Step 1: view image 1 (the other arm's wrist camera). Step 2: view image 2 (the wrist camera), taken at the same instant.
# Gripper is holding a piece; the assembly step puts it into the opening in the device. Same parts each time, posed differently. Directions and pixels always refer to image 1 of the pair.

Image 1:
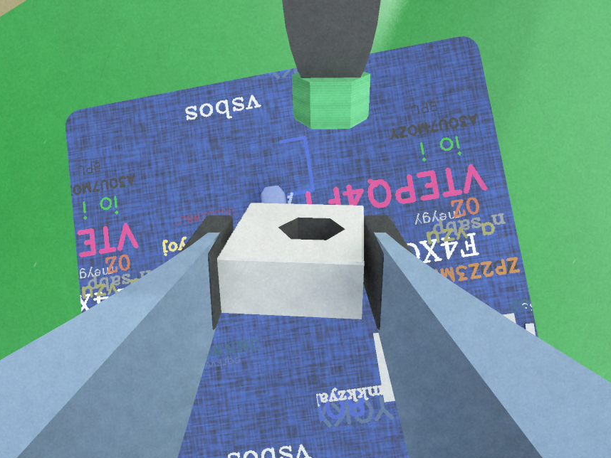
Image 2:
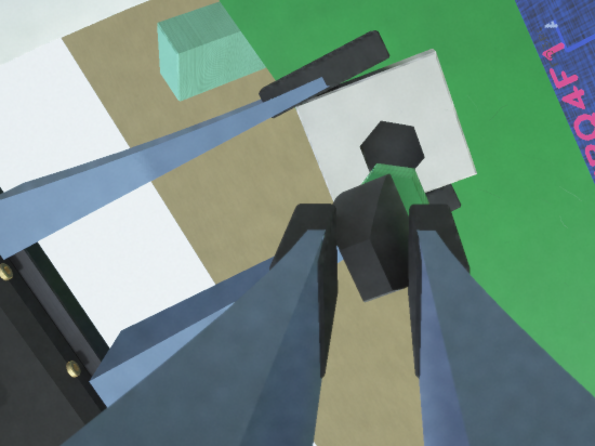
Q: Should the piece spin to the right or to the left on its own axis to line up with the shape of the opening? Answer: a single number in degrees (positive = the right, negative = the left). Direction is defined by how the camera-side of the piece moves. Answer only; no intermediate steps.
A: -3
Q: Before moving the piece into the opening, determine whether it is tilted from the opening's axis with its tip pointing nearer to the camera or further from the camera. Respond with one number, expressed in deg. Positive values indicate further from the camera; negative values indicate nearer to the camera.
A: 7
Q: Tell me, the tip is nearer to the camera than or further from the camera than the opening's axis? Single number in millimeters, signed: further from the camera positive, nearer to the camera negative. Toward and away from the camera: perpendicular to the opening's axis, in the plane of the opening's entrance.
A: -2.7
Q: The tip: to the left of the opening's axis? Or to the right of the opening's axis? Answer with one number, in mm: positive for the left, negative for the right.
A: -5.0
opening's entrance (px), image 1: (311, 228)

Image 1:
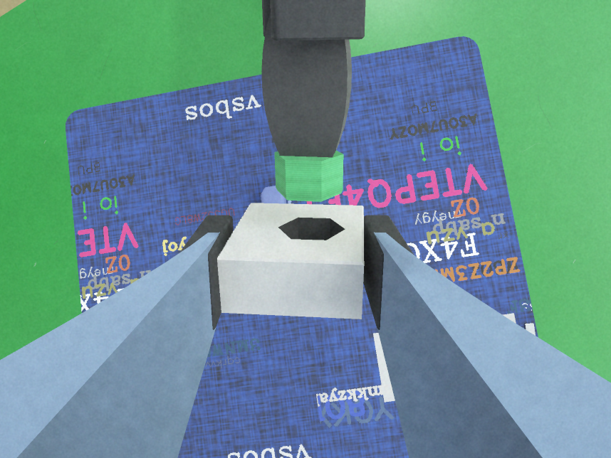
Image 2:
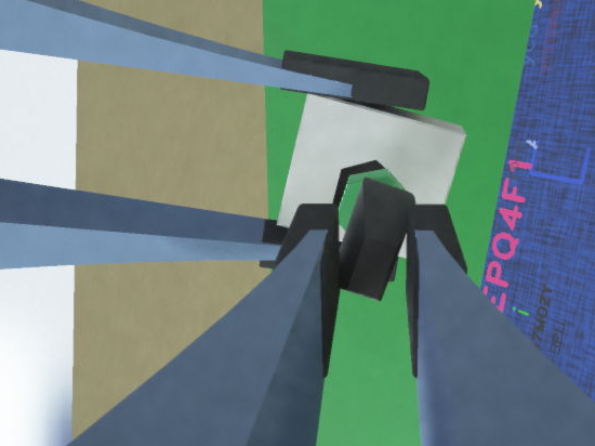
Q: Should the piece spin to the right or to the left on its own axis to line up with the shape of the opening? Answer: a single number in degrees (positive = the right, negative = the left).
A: 4
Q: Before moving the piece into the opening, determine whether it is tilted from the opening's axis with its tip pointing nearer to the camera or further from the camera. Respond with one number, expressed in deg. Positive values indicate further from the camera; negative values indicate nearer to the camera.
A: 0
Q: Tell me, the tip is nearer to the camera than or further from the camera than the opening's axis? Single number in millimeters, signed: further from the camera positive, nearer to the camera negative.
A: 2.0
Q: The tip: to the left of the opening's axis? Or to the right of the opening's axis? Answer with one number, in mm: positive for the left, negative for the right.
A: 0.7
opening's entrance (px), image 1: (311, 228)

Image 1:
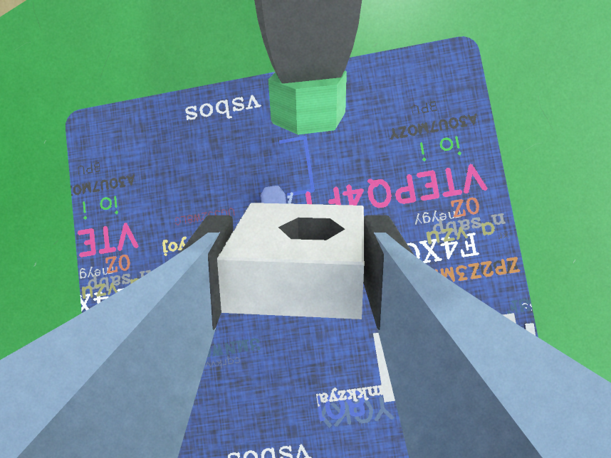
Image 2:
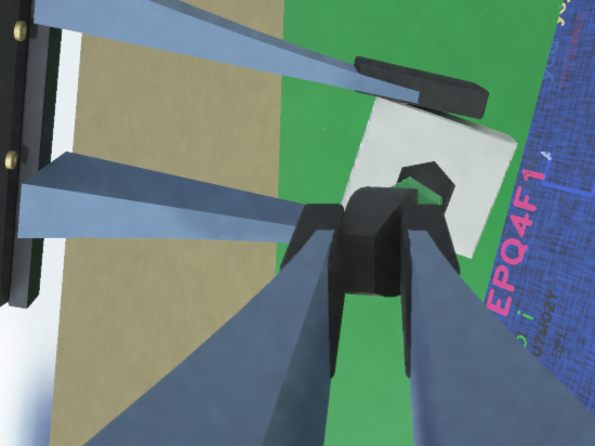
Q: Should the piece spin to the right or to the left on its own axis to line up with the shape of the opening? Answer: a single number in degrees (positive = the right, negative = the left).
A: -19
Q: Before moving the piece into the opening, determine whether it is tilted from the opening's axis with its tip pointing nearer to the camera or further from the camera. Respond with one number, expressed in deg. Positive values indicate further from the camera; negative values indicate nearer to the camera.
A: 13
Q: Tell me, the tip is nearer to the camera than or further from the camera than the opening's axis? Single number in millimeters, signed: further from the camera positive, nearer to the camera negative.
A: -5.1
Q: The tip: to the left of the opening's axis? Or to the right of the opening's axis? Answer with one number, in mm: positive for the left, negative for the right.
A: 0.5
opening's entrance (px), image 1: (311, 228)

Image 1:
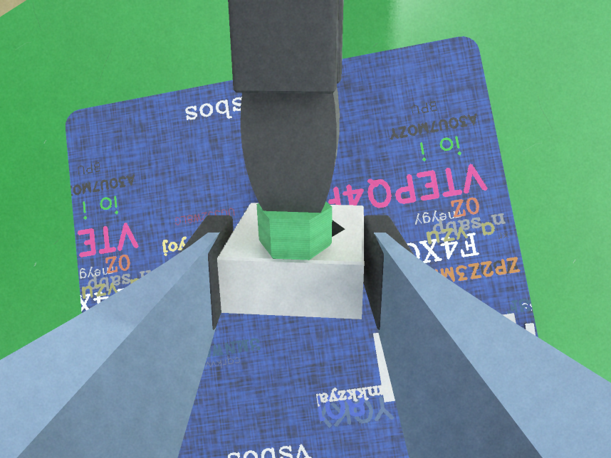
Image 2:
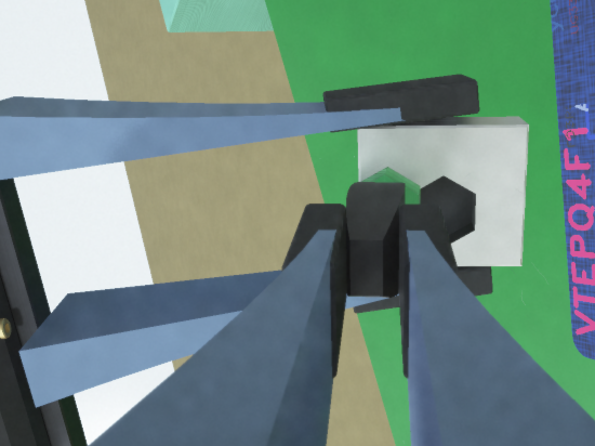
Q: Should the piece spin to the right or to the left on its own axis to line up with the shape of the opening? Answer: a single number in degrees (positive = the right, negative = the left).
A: 1
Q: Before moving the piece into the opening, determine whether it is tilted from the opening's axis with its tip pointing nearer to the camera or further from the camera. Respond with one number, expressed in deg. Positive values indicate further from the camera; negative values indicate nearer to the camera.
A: 4
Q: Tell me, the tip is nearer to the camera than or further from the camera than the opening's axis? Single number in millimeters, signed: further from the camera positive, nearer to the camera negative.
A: -13.6
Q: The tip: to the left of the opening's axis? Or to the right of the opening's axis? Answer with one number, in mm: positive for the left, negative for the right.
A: 4.5
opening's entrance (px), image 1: (311, 228)

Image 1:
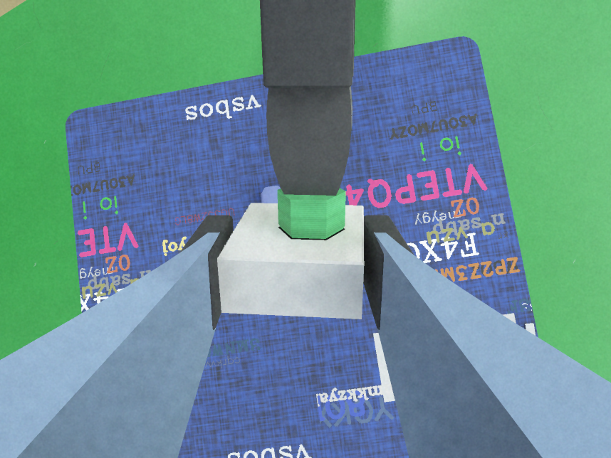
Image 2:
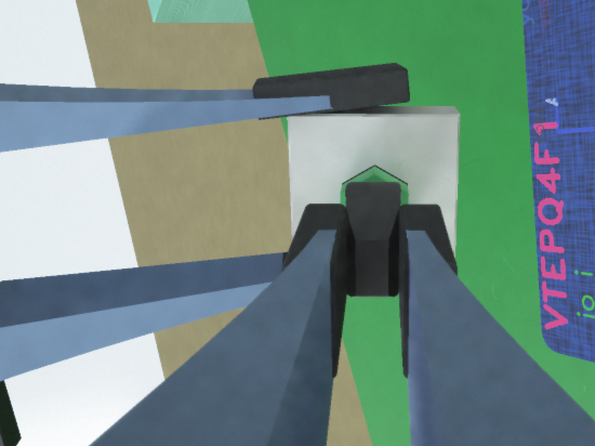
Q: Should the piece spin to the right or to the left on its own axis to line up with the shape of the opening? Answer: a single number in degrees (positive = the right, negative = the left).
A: 0
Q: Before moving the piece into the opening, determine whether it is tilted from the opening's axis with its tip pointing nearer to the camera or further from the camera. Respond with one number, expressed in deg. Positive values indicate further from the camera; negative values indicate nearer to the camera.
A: 0
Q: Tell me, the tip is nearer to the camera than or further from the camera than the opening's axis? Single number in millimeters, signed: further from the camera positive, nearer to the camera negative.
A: 0.0
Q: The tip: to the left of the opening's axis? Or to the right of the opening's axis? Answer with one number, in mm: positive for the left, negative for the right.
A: 0.0
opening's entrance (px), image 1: (311, 228)

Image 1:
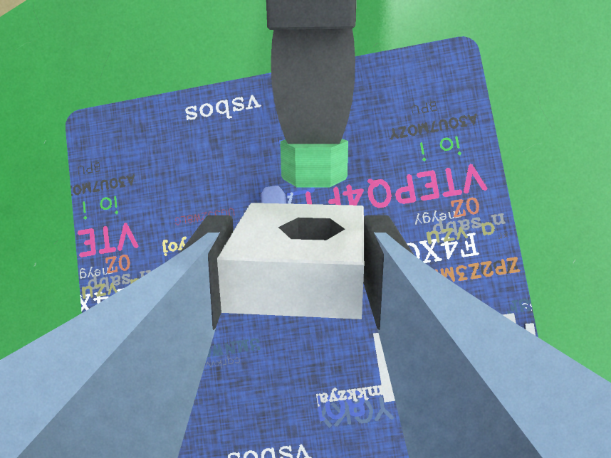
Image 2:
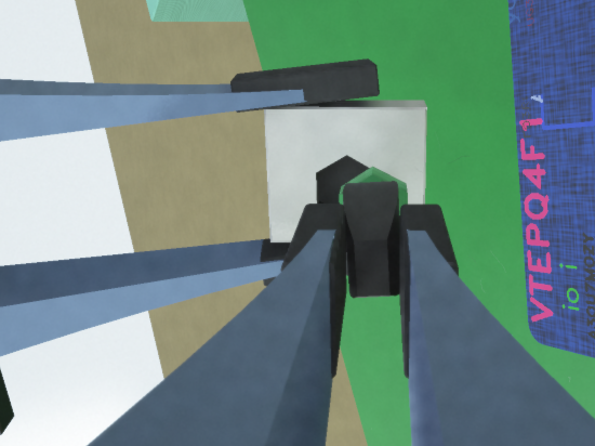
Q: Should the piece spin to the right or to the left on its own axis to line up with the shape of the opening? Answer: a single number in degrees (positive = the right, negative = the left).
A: -3
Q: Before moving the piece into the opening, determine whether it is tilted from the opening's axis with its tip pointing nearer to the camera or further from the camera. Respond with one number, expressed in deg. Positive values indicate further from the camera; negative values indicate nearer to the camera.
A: 0
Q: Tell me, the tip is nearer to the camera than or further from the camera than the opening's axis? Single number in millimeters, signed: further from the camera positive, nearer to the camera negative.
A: 7.4
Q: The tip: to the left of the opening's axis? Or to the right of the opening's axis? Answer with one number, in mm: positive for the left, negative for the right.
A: -0.8
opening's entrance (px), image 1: (311, 228)
